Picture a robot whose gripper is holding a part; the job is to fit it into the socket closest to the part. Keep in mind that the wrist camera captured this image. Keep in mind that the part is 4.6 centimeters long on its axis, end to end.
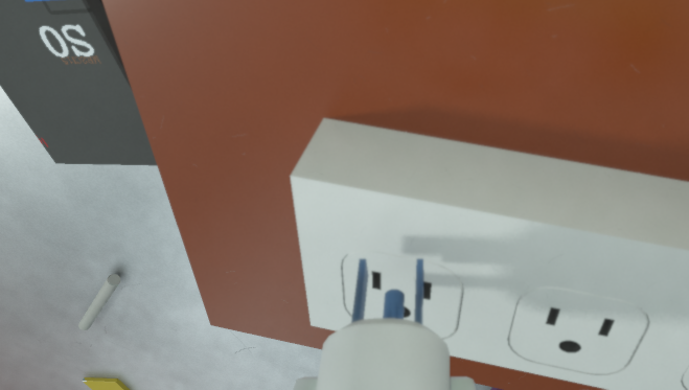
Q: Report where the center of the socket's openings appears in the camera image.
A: [400, 297]

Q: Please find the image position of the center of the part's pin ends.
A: [393, 279]

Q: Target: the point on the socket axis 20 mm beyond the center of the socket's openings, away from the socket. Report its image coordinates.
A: [379, 371]

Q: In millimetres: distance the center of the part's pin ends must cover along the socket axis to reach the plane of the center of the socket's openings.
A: 4.6 mm

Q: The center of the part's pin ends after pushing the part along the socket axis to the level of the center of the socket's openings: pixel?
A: [398, 263]

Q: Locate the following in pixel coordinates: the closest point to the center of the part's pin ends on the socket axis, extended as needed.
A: [396, 313]

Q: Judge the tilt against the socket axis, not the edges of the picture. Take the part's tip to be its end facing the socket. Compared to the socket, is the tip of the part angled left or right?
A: Left.

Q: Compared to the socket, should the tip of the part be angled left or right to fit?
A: Right.

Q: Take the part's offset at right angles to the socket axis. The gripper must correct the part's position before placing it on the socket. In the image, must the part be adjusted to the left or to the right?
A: To the right

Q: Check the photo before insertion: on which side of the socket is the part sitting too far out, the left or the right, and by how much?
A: The left, 3.1 mm

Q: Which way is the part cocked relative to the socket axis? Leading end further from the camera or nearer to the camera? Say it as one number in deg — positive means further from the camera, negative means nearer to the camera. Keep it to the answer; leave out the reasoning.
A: -1

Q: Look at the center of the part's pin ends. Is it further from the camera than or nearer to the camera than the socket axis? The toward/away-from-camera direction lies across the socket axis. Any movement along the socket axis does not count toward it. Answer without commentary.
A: nearer

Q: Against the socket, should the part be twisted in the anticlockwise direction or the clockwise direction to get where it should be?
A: clockwise

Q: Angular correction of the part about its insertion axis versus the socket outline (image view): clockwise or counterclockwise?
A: clockwise
